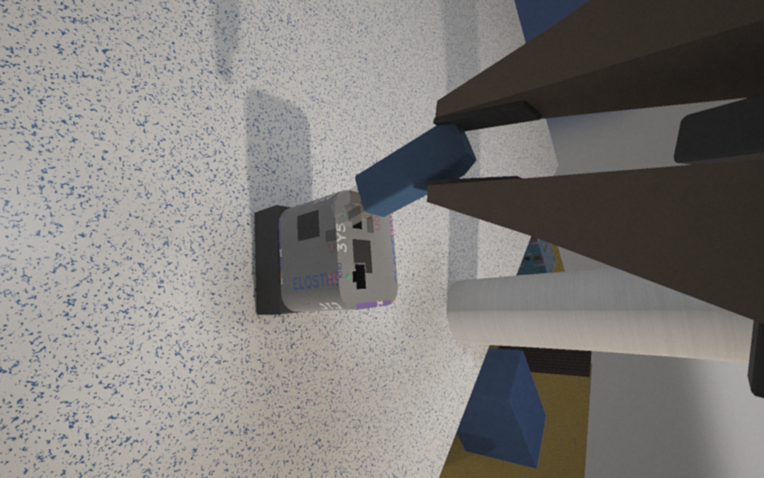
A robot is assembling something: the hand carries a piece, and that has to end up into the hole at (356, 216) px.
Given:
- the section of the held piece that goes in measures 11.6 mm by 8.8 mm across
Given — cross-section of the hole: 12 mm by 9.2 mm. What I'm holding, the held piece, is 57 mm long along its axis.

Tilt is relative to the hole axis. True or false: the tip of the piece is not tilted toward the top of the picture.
True

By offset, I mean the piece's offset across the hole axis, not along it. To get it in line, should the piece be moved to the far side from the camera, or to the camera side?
To the far side from the camera, 23.8 mm.

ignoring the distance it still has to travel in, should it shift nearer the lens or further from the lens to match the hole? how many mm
further from the lens, 23.8 mm

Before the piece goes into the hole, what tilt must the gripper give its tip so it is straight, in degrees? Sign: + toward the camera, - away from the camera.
-10°

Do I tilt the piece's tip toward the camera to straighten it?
No.
